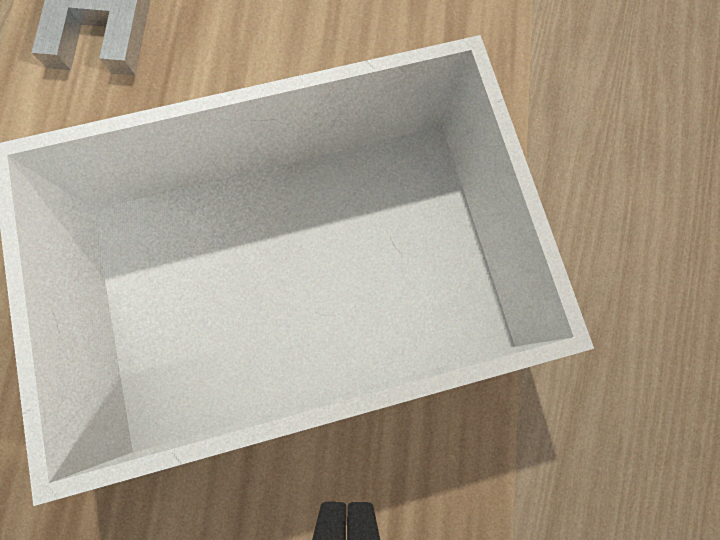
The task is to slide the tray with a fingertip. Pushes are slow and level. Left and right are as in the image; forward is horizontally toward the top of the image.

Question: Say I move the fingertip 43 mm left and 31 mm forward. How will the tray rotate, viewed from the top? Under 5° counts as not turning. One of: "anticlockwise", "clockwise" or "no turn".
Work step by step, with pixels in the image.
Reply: The push goes from [346, 521] to [180, 391].
In the image, it goes mostly left.
The center of mass is at [295, 267]. Projected to the push's height, it's at [286, 250].
The push's line passes below the center of mass.
Pushing left, below the center of mass, turns it clockwise.
Answer: clockwise
